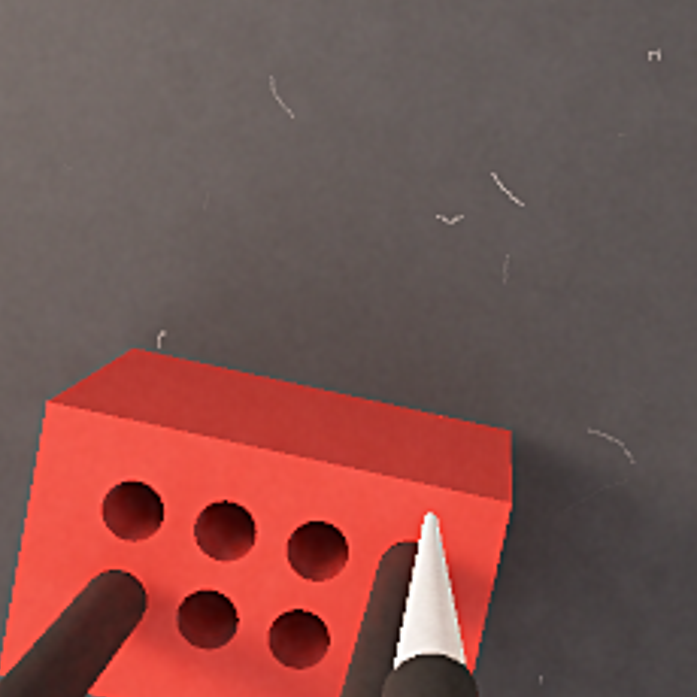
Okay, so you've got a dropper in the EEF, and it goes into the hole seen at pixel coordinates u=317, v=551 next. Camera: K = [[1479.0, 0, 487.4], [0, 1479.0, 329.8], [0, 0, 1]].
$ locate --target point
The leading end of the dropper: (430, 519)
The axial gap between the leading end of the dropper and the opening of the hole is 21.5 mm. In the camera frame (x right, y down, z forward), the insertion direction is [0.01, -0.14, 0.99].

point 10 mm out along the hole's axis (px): (308, 572)
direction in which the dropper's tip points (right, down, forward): [-0.04, -0.23, 0.97]
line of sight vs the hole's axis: 18.3 deg
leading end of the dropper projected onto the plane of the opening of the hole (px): (438, 478)
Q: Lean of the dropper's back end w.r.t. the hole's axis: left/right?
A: right
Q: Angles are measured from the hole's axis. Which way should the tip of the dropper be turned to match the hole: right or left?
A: Right
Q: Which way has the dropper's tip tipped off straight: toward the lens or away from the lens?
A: Toward the lens, by 3.8°.
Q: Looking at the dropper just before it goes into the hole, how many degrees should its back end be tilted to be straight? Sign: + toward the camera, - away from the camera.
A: +3.8°
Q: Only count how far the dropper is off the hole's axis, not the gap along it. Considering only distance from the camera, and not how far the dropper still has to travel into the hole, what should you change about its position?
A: Move it farther from the camera
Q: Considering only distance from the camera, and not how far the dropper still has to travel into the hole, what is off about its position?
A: It is too close to the camera
